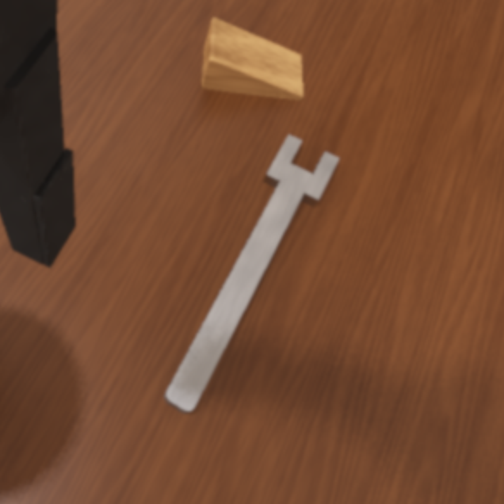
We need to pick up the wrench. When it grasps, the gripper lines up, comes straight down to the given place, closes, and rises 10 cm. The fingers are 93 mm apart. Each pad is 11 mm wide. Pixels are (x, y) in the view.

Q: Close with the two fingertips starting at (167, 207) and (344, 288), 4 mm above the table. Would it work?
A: Yes
